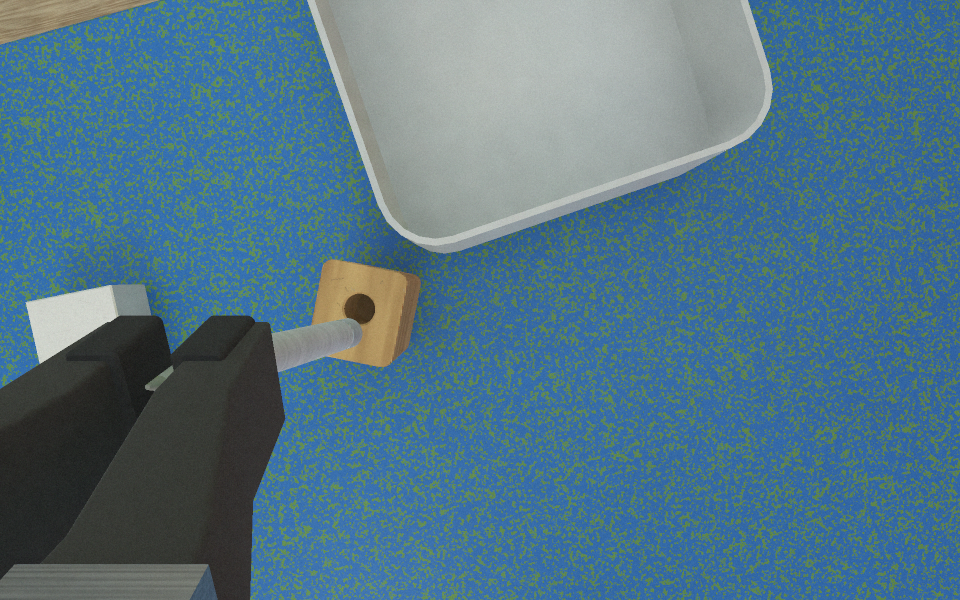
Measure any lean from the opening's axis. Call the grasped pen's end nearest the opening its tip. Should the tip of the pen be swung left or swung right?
It should be swung left.
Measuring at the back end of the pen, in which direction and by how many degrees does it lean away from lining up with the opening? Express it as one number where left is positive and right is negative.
+10°
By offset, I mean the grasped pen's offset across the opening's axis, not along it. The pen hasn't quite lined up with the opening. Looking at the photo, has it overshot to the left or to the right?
It has overshot to the right.
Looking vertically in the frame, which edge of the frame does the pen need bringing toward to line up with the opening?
The top edge
